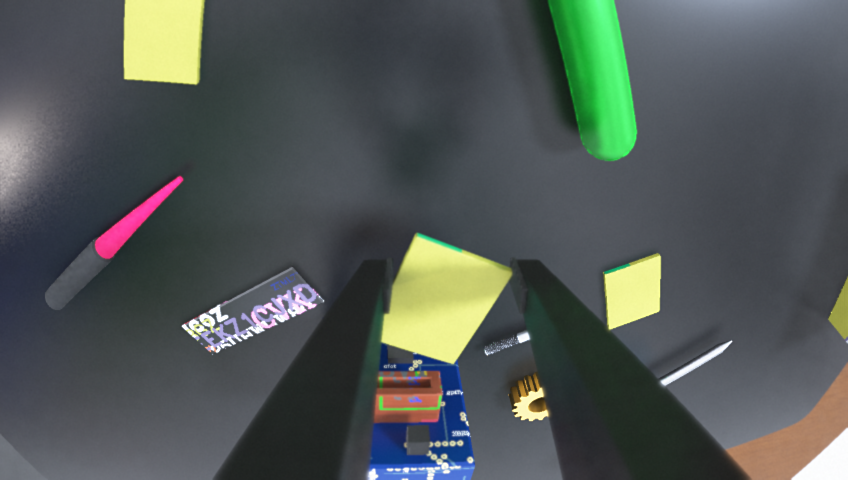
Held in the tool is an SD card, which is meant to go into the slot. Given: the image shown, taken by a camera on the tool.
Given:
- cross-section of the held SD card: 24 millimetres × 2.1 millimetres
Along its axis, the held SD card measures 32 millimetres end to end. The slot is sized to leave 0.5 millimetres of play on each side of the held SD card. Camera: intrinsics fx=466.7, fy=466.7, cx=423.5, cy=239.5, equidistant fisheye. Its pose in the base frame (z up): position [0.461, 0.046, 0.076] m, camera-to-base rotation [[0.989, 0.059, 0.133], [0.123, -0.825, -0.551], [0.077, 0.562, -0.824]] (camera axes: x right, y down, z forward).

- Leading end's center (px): (411, 348)
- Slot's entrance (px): (386, 382)
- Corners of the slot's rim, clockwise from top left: (342, 378), (430, 377), (431, 386), (342, 386)
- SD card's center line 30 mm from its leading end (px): (462, 260)
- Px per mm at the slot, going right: 3.5
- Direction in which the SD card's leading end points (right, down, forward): [-0.40, 0.79, 0.47]
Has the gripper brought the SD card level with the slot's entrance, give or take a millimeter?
No
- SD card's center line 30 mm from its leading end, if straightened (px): (418, 255)
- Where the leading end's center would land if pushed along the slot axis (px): (408, 384)
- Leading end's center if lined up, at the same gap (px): (387, 346)
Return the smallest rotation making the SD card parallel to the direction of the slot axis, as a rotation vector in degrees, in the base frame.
[2, 0, 20]
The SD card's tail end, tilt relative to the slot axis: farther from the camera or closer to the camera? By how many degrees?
Farther, 3.4°
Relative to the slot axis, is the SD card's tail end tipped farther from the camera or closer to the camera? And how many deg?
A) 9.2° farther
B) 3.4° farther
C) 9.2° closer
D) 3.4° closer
B
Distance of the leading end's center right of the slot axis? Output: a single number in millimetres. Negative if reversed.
+6
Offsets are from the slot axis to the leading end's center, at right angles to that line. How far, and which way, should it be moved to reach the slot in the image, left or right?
6 mm left
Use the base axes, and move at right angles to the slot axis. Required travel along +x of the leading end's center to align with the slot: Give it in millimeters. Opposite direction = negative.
-6
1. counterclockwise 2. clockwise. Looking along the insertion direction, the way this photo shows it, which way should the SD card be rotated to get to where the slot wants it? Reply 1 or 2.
1
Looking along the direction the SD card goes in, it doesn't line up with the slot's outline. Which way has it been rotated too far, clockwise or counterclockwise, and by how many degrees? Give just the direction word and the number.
clockwise 5.3
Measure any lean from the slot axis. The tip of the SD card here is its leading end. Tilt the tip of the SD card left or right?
Right
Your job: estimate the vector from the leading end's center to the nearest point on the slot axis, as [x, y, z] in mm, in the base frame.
[-6.2, -0.3, -0.8]
